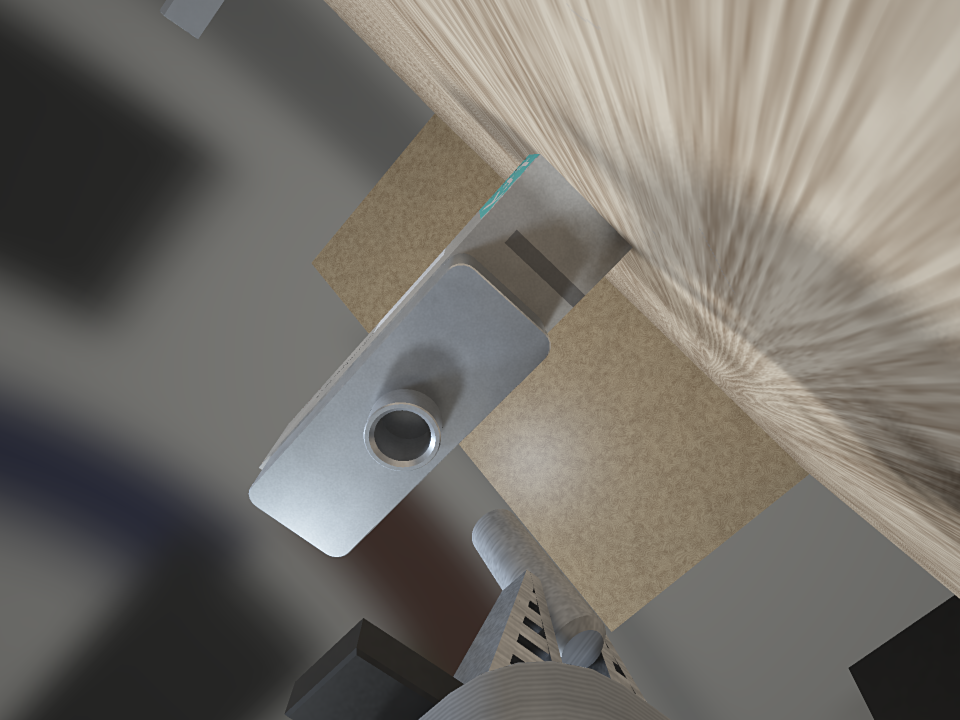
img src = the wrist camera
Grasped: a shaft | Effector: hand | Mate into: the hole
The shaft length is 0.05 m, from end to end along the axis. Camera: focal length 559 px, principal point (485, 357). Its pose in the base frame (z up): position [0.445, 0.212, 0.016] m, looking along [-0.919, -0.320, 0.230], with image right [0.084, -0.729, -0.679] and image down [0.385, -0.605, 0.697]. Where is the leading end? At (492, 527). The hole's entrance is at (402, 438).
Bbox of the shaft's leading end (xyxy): [475, 511, 508, 543]
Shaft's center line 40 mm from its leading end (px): (560, 620)
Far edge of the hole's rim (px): (401, 463)
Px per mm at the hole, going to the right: 3.3
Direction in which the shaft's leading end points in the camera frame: [-0.38, -0.27, 0.88]
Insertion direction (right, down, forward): [-0.03, -0.34, 0.94]
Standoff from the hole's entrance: 1.40 cm
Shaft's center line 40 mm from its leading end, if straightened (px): (499, 637)
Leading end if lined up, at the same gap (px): (396, 461)
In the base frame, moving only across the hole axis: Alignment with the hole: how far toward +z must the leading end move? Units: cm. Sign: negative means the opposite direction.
0.18
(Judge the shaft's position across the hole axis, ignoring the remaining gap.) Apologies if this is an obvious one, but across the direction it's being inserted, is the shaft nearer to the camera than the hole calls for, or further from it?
further
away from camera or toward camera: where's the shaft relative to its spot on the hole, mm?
away from camera, 20.2 mm
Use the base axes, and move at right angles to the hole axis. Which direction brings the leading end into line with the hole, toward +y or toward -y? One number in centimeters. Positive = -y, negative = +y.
-3.51
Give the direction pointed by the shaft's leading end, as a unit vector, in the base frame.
[-0.95, 0.16, 0.28]
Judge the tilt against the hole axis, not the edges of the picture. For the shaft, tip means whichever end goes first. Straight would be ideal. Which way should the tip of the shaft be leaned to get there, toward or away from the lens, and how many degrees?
Toward the lens, 5°
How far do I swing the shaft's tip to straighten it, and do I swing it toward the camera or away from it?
5°, toward the camera
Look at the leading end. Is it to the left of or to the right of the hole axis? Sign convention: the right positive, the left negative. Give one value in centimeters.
2.89
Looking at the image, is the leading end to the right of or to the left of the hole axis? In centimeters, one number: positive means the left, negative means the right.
-2.89
